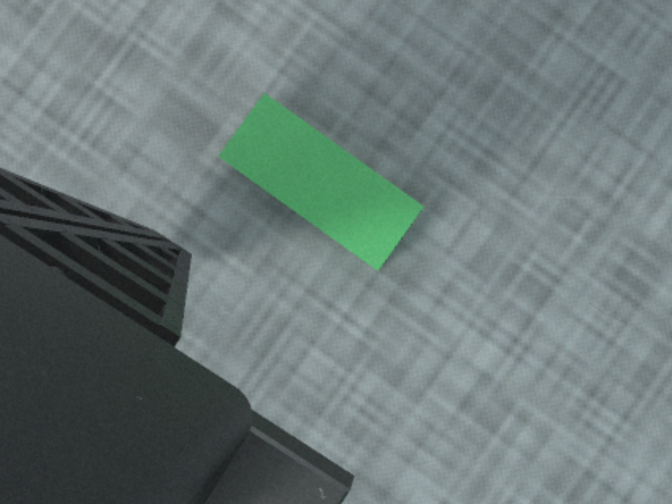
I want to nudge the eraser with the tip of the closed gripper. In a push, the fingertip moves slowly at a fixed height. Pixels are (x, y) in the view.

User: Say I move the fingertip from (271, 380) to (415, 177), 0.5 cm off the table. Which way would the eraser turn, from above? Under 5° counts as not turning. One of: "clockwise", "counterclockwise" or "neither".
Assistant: counterclockwise
